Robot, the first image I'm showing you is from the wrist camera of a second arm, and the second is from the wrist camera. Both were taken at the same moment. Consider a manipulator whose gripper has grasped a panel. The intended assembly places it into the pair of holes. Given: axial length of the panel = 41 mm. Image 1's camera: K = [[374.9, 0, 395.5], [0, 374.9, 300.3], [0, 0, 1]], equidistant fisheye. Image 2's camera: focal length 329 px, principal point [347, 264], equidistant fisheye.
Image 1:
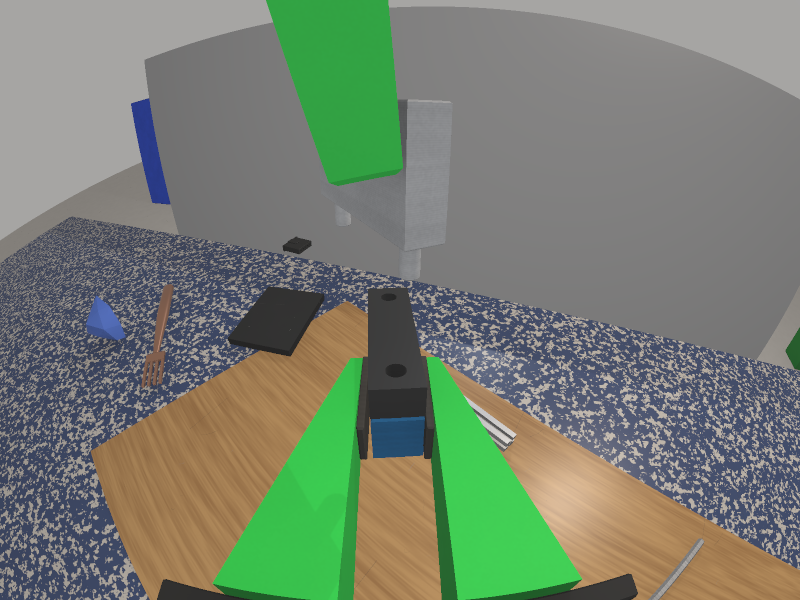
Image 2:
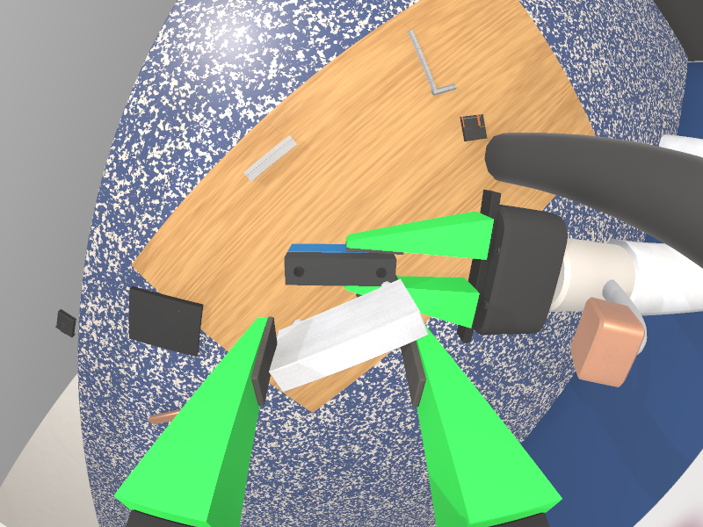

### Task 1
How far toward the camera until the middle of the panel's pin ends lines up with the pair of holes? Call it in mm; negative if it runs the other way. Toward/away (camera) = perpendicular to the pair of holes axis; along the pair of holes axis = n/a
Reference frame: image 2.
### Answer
5.8
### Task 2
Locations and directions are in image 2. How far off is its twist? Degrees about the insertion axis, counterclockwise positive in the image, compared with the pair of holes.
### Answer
+25
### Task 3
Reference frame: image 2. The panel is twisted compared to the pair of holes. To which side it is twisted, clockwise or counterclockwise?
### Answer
Counterclockwise
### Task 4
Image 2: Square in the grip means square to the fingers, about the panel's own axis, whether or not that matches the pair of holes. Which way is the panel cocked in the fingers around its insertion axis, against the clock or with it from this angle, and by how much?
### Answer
Against the clock, 25°
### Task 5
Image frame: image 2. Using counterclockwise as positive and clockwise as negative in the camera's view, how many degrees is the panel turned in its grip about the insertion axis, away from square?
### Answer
+25°
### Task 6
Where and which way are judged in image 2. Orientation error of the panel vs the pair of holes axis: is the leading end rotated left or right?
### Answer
left
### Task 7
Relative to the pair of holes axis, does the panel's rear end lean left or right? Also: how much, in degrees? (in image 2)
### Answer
right, 3°
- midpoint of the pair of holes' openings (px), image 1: [391, 328]
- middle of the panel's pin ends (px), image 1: [370, 246]
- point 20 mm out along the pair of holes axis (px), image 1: [390, 271]
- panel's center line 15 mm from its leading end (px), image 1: [369, 196]
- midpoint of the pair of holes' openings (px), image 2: [340, 272]
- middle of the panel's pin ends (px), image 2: [341, 305]
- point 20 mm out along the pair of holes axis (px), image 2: [340, 286]
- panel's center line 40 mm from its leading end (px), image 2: [347, 353]
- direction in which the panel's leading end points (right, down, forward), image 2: [-0.06, -0.31, 0.95]
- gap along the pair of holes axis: 28.4 mm
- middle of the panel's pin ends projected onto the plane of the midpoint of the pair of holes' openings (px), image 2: [341, 282]
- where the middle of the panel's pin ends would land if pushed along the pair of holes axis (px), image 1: [374, 330]
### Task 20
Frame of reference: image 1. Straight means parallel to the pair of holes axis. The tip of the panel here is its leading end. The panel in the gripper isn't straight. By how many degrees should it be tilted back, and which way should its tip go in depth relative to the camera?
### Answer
3°, tip toward the camera
